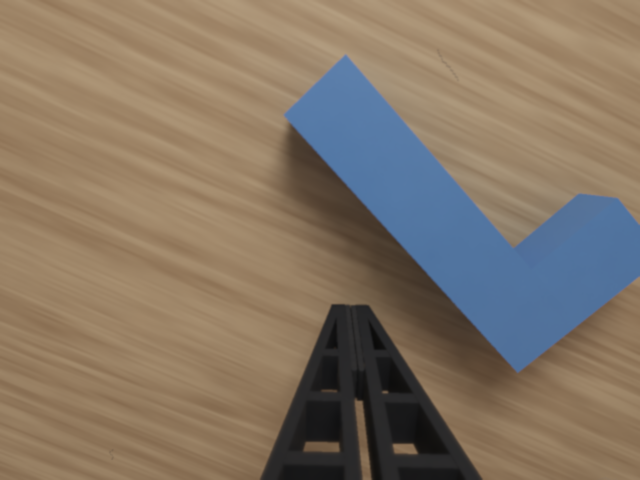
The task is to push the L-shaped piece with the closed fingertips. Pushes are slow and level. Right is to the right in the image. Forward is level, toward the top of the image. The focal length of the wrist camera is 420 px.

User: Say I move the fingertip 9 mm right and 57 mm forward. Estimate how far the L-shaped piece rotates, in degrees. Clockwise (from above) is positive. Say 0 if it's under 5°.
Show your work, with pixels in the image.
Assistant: The push goes from (349, 317) to (381, 137).
In the image, it goes mostly up.
The center of mass is at (463, 228). Projected to the push's height, it's at (458, 225).
The push's line passes left of the center of mass.
Pushing up, left of the center of mass, turns it clockwise.
Answer: 24
